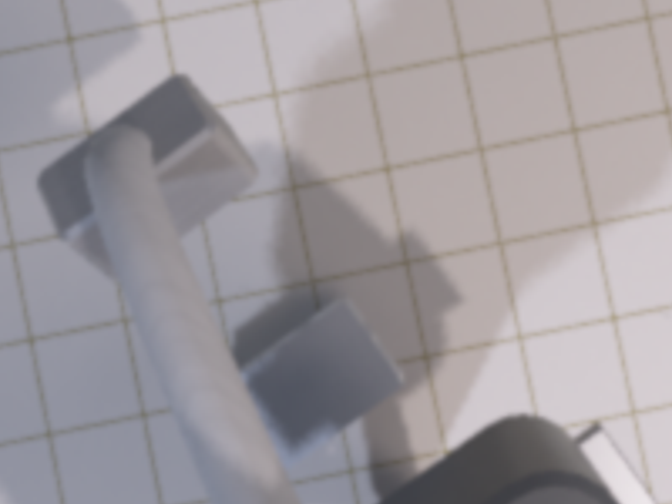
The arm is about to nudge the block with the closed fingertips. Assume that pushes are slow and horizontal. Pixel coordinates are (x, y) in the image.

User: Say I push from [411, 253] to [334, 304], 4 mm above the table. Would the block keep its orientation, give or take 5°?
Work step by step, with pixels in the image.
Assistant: In the image, it goes mostly left.
The center of mass is at [313, 382]. Projected to the push's height, it's at [314, 378].
The push's line passes above the center of mass.
Pushing left, above the center of mass, turns it counterclockwise.
Answer: No.
